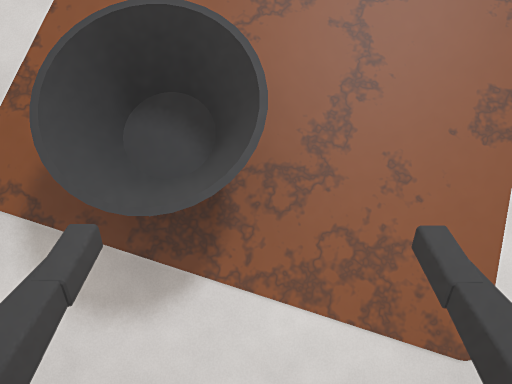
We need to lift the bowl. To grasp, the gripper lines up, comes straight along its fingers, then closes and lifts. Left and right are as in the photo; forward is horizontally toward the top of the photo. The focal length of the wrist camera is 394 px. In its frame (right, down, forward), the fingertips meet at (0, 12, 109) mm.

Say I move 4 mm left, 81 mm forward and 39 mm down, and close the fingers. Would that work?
No.

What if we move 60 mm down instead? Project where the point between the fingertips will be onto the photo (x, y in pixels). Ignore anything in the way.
(257, 253)

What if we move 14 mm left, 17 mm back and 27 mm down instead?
(215, 298)

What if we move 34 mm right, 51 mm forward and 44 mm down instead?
(339, 126)
